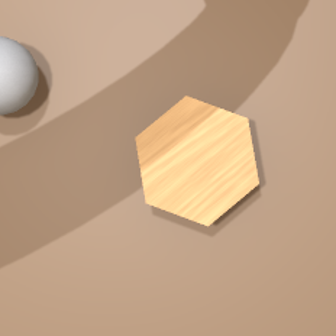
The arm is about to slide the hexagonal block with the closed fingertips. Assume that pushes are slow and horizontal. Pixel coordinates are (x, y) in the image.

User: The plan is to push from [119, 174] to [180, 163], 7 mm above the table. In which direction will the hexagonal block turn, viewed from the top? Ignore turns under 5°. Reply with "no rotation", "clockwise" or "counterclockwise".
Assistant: no rotation
